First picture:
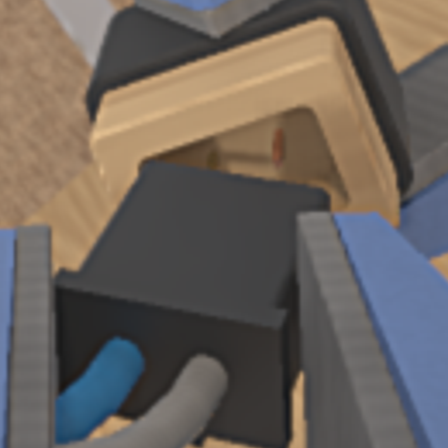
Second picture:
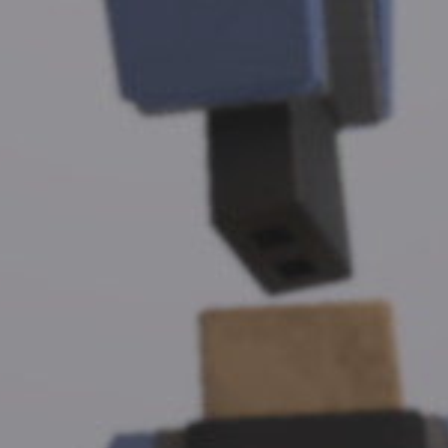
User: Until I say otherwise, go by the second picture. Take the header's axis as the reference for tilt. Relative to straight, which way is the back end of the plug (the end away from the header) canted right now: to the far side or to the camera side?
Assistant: Far side

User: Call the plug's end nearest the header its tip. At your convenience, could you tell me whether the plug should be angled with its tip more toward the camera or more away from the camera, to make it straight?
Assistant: Away

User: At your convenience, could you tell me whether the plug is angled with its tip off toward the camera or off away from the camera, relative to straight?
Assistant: Toward
